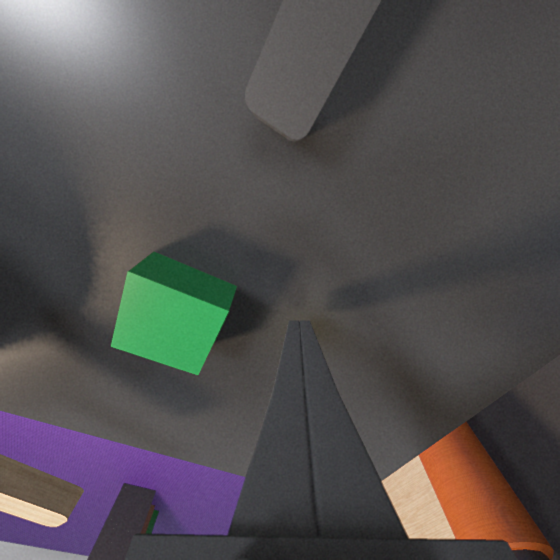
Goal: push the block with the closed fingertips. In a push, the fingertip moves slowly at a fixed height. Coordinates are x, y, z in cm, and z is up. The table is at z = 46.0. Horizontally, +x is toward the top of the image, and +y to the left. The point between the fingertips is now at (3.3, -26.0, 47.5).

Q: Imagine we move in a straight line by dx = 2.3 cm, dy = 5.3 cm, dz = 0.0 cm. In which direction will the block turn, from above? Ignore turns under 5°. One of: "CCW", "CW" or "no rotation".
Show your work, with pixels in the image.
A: The push goes from (298, 328) to (194, 292).
In the image, it goes mostly left.
The center of mass is at (176, 315).
The push's line passes above the center of mass.
Pushing left, above the center of mass, turns it counterclockwise.
Answer: CCW

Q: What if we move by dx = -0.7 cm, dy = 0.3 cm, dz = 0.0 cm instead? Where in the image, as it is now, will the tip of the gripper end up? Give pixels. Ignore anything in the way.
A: (293, 338)

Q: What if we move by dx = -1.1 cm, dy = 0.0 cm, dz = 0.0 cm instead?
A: (298, 343)

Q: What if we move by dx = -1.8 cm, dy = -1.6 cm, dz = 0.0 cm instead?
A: (325, 353)

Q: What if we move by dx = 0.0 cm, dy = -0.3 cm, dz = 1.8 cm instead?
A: (306, 351)
